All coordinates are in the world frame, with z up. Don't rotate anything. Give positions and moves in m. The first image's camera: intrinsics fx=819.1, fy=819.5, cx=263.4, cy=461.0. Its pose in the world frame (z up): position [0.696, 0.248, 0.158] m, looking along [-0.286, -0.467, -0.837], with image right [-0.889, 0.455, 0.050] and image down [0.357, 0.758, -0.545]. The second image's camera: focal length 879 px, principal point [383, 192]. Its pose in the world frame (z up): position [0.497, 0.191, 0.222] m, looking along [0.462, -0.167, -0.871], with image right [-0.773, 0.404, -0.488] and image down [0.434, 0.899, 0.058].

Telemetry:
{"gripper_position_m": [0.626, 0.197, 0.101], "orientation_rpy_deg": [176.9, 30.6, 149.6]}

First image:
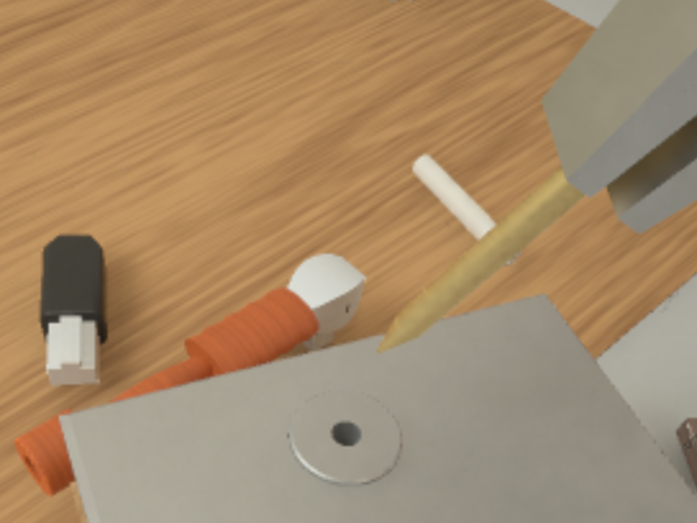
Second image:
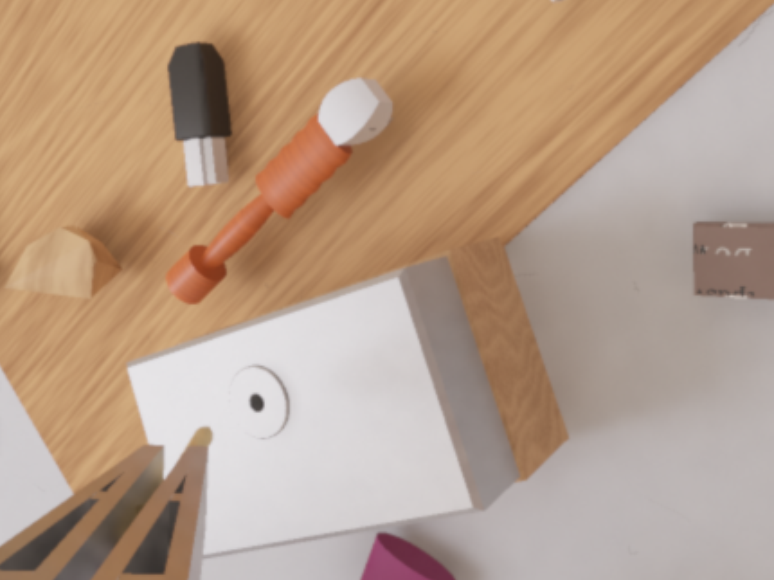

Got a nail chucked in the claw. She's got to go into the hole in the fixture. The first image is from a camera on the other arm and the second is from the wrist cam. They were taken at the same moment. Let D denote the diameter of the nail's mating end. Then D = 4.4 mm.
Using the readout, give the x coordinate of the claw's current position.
0.626 m
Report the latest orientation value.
[176.9, 30.6, 149.6]
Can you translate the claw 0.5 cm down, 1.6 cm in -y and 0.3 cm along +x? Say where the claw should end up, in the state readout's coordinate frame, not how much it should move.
[0.629, 0.181, 0.096]
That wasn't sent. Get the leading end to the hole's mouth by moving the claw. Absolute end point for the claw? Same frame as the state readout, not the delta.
[0.628, 0.196, 0.081]
